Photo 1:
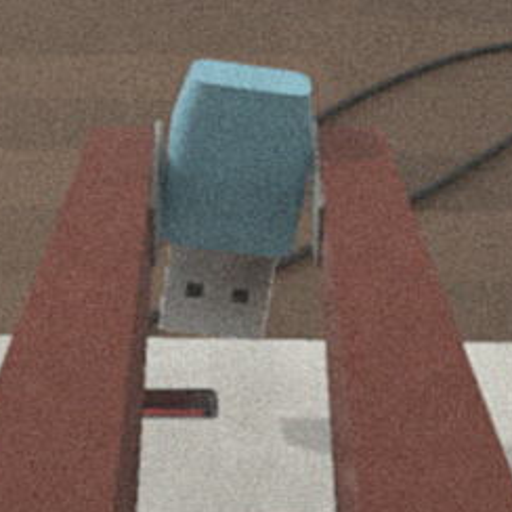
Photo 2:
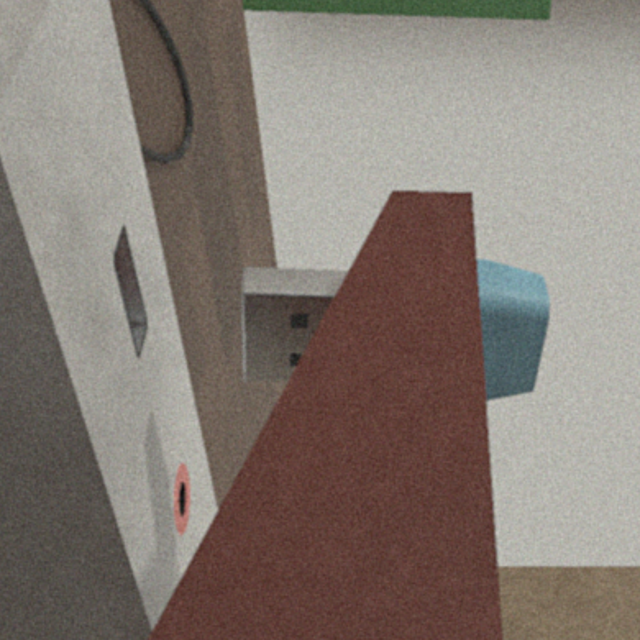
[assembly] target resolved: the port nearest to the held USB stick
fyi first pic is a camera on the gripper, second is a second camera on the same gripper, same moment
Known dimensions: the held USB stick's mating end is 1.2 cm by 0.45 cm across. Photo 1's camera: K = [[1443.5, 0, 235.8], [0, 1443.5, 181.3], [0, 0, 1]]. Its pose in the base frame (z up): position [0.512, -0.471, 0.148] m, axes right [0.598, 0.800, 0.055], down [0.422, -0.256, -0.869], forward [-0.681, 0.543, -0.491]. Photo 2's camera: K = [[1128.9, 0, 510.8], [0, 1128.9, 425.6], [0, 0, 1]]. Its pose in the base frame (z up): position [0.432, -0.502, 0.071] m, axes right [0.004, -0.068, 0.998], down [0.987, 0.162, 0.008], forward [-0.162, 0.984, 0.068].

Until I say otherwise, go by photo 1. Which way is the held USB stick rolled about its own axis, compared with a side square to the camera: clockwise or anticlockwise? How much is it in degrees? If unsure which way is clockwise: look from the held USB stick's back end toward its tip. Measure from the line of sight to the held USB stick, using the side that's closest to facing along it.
anticlockwise, 4.5 degrees
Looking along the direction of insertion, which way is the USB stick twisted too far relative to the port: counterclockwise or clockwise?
clockwise
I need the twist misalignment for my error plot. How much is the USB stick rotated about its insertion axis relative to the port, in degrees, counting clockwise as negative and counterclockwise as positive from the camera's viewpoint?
-2.8°
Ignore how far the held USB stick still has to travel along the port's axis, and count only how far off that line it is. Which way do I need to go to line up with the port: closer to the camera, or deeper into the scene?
Closer to the camera.
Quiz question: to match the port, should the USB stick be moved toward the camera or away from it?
Toward it
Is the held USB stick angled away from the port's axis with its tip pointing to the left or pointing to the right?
left
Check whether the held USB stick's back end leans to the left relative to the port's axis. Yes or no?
no
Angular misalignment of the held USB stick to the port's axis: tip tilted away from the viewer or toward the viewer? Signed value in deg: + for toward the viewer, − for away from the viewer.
5.0
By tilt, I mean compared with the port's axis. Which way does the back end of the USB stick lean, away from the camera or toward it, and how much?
Away from the camera, 5.0 degrees.
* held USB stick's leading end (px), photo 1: (210, 326)
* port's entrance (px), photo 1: (162, 403)
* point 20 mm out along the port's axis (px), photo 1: (167, 261)
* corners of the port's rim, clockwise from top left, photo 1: (110, 389), (213, 391), (214, 416), (109, 415)
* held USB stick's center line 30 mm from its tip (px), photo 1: (249, 87)
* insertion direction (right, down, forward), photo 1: [-0.05, 0.87, 0.49]
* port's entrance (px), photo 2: (131, 293)
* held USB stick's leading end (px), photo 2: (243, 325)
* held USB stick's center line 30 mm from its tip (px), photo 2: (526, 334)
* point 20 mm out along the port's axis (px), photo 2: (335, 296)
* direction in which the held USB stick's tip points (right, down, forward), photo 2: [-0.98, -0.02, -0.20]
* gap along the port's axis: 10 mm
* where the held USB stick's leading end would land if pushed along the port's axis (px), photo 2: (143, 323)
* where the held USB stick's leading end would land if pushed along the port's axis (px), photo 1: (206, 395)
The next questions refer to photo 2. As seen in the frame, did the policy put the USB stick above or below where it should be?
Below
